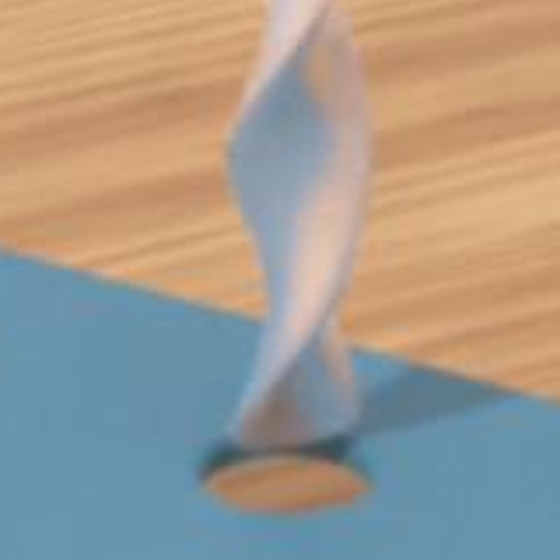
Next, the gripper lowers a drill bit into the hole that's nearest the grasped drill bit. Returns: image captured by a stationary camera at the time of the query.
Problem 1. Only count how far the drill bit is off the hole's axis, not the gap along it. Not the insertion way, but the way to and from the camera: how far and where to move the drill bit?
3.6 mm closer to the camera

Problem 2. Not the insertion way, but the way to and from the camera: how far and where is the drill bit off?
3.6 mm too far from the camera

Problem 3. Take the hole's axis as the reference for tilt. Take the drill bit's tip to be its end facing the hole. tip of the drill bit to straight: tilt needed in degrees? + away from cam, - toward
-10°

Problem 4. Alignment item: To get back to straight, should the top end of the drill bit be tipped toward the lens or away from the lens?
The top end should be tipped 10° away from the lens.

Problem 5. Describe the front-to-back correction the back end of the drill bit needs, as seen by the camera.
Leaning away from the camera
